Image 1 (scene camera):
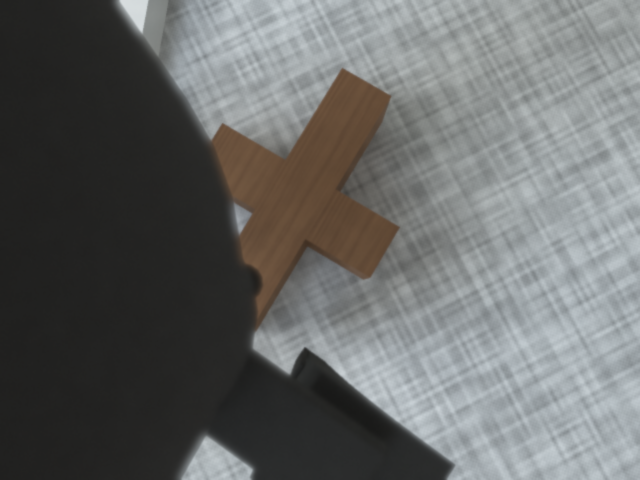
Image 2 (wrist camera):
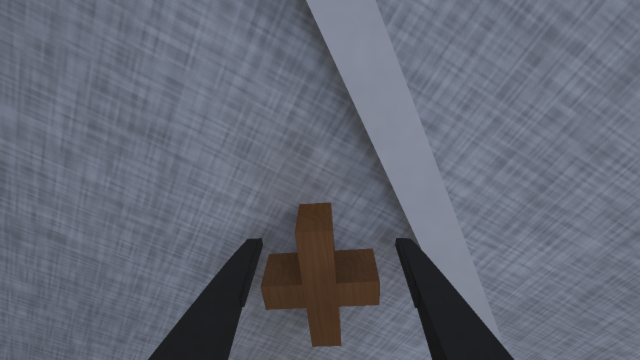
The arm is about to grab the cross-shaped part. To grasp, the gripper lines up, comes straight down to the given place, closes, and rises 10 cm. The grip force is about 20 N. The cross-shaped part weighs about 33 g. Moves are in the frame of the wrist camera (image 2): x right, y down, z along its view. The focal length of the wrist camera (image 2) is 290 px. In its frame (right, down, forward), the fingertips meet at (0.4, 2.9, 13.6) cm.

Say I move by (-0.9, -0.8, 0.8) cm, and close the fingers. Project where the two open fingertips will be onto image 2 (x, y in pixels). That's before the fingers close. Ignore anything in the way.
(247, 222) and (372, 222)

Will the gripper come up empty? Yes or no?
No
